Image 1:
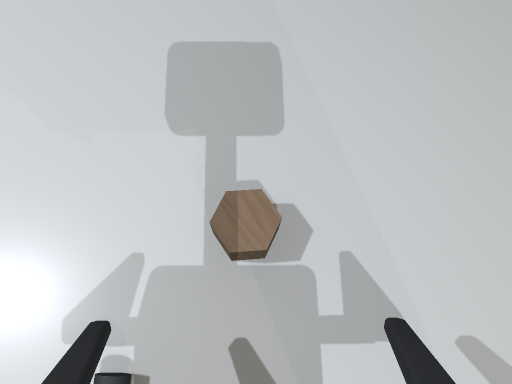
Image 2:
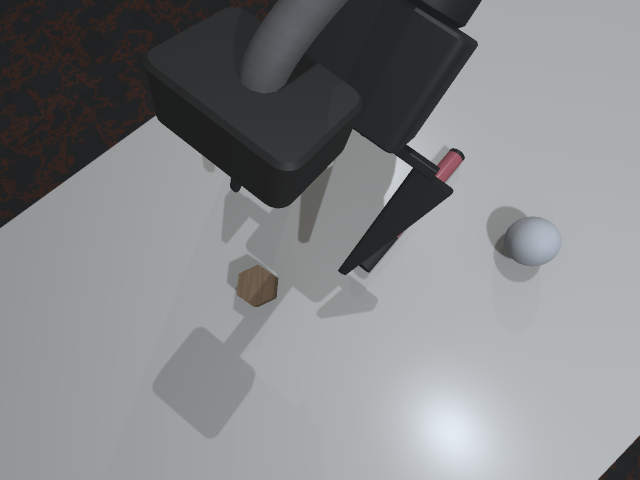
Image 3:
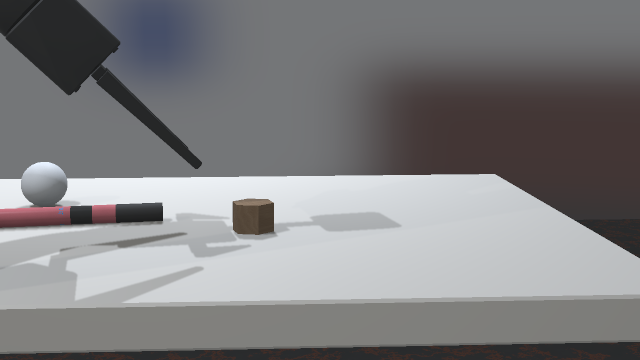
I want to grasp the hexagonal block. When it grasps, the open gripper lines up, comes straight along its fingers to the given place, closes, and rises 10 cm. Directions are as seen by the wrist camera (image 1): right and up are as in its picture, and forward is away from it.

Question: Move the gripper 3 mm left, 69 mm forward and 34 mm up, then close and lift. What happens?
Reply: It's held firmly, and lifts cleanly.

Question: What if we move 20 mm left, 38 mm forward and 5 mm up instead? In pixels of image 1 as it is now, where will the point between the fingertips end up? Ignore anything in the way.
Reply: [206, 286]

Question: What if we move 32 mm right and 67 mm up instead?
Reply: [339, 135]
